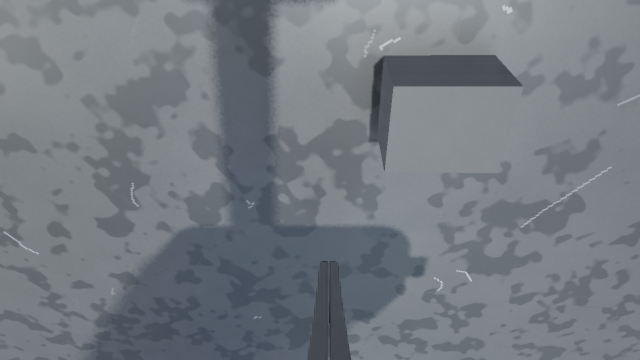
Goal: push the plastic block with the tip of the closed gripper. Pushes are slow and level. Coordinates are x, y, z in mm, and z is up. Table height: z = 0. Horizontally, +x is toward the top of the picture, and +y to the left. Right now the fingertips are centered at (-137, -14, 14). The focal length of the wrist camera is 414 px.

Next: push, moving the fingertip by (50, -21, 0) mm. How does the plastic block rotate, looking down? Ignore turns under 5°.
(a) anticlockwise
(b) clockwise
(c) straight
b

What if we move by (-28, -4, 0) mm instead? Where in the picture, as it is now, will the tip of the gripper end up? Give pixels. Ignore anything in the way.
(339, 322)

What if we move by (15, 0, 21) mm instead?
(329, 292)

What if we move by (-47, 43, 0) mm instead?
(212, 349)

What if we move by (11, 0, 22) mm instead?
(329, 306)

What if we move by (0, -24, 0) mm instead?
(407, 268)
